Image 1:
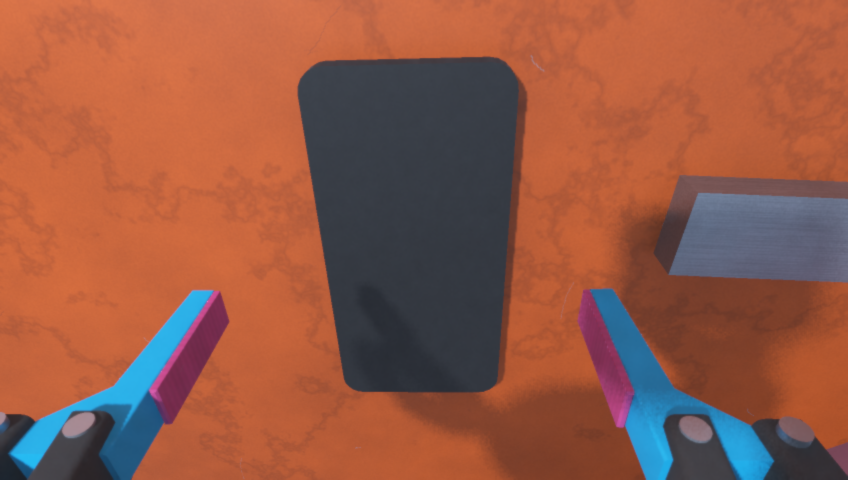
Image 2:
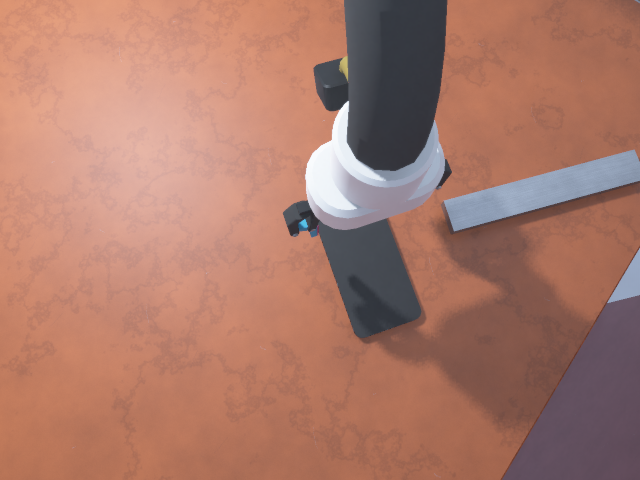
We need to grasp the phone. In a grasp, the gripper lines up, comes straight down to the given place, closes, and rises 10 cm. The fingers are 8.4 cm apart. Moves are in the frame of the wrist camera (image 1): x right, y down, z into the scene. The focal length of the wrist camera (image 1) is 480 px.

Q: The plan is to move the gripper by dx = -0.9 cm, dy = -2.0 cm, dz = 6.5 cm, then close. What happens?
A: A finger hits the phone on the way in.

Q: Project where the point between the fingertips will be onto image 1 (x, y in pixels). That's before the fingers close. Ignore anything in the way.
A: [384, 227]

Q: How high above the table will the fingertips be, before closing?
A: 0.5 cm

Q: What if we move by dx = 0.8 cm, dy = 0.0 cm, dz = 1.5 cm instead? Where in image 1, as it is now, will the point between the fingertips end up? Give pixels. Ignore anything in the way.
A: [434, 298]

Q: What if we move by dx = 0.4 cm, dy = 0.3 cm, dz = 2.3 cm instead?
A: [419, 305]
